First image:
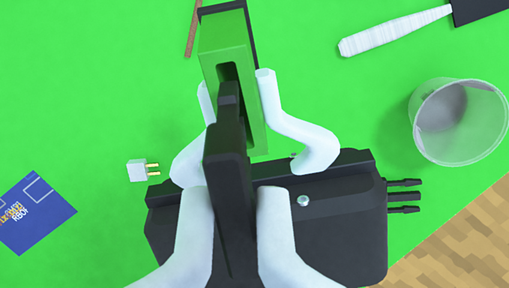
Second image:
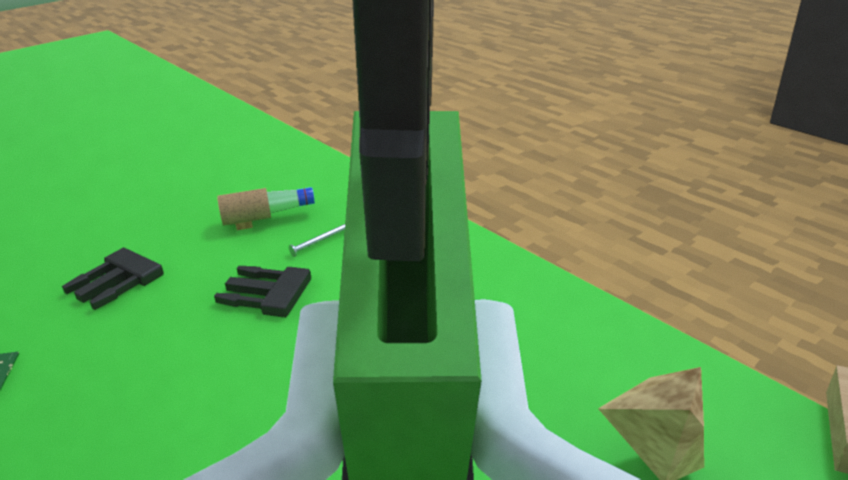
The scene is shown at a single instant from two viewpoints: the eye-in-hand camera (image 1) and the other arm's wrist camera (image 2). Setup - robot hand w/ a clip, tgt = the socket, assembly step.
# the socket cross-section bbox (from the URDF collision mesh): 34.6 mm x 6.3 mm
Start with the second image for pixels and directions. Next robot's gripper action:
Swing the clip's tail end 6° toward the camera, pivoting on its leading end. Roll it 3° counterclockwise, as seen from its tail end. Then guide it straight in.
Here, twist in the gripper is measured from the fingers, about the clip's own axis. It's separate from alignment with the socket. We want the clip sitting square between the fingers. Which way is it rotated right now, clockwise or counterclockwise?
Right now it's rotated counterclockwise, by 9°.
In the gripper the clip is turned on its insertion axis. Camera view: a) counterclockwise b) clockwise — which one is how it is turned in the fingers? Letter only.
a
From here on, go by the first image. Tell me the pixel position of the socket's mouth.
(236, 109)
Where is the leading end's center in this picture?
(236, 125)
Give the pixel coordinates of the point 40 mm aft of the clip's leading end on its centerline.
(235, 214)
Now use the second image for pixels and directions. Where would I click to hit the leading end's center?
(404, 164)
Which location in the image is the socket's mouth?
(406, 221)
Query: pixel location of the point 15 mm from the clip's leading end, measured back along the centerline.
(403, 36)
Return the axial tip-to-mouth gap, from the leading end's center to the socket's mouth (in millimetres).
9 mm
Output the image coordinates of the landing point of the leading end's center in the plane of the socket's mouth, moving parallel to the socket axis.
(404, 221)
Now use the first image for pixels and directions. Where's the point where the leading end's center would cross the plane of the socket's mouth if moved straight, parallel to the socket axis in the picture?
(235, 109)
